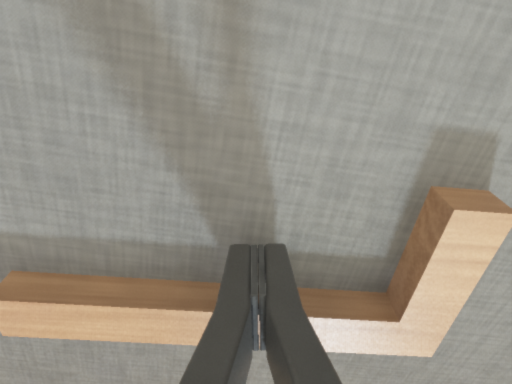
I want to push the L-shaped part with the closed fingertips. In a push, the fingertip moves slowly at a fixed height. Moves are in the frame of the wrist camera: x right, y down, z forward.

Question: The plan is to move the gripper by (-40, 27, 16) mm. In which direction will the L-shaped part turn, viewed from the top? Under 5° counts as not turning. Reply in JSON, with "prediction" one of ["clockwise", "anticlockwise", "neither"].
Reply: {"prediction": "anticlockwise"}
